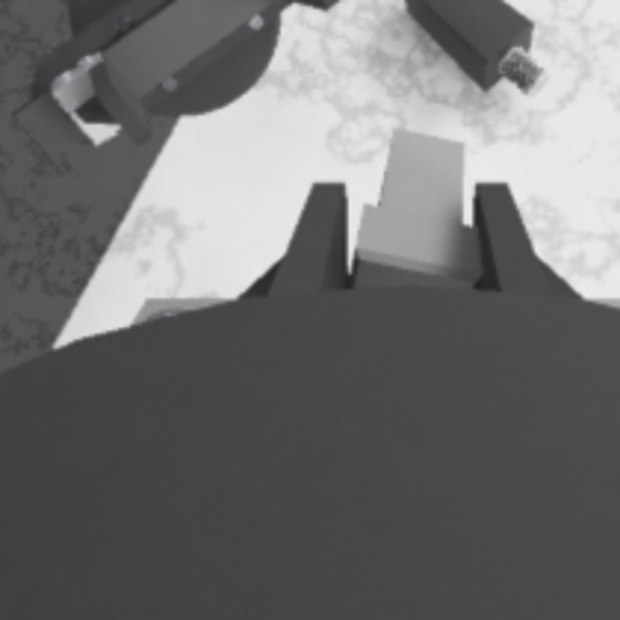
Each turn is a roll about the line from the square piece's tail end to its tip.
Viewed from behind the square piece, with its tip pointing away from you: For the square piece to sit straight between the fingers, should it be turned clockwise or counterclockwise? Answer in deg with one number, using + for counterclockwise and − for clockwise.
12
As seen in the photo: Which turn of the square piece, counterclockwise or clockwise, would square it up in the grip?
Counterclockwise
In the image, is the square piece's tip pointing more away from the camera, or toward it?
Away
